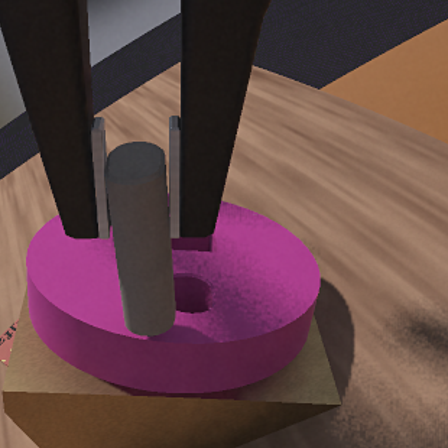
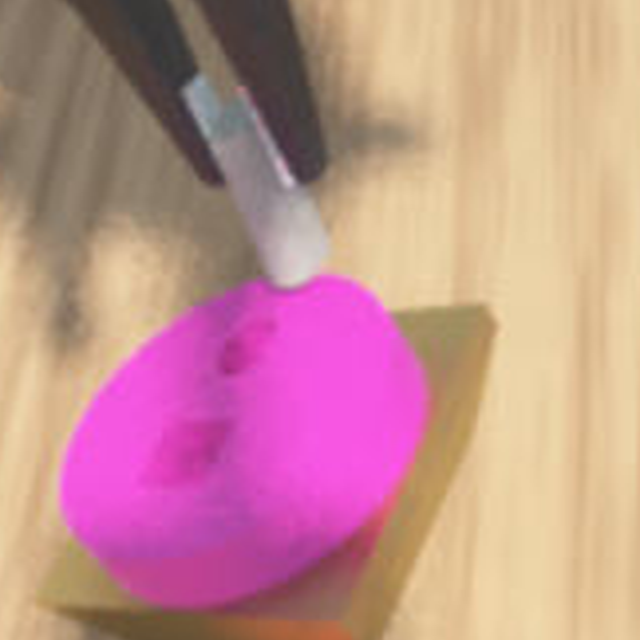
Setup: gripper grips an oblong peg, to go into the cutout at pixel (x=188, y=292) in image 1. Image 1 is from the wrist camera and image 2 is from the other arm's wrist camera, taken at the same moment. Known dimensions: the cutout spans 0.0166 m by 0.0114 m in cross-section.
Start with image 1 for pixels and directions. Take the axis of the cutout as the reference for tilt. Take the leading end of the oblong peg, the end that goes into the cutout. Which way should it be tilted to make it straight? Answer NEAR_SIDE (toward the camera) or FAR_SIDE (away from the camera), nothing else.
NEAR_SIDE
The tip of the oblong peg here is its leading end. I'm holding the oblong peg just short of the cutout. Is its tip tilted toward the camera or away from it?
Away from the camera.
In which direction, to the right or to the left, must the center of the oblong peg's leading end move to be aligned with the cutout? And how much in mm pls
8 mm right
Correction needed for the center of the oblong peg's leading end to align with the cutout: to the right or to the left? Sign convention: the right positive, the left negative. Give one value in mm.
8
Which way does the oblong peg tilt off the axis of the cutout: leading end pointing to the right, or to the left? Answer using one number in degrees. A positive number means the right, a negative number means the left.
7
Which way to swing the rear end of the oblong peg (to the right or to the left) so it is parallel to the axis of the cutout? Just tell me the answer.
right
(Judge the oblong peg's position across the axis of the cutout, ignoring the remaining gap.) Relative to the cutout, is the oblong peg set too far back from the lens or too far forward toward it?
Too far forward toward the lens, 18 mm.
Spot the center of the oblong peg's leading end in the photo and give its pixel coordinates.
(150, 313)
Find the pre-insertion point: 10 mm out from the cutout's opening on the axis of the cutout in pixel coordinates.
(192, 256)
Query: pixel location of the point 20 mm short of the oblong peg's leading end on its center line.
(142, 238)
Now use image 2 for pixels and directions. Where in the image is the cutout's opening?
(244, 344)
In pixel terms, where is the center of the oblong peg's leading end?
(301, 266)
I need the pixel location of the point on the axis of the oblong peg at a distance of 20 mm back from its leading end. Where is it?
(269, 187)
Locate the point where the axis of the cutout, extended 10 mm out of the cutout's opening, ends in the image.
(220, 311)
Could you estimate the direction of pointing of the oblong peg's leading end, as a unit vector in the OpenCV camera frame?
[0.38, 0.73, 0.57]
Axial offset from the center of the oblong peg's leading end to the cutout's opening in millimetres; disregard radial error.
5 mm
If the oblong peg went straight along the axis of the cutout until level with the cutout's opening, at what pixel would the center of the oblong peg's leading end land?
(313, 282)
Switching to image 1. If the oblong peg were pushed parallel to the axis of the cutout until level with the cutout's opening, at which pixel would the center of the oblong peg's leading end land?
(149, 331)
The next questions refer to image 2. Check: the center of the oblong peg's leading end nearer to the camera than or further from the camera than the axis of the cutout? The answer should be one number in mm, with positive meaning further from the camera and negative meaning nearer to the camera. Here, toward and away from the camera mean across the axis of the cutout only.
5
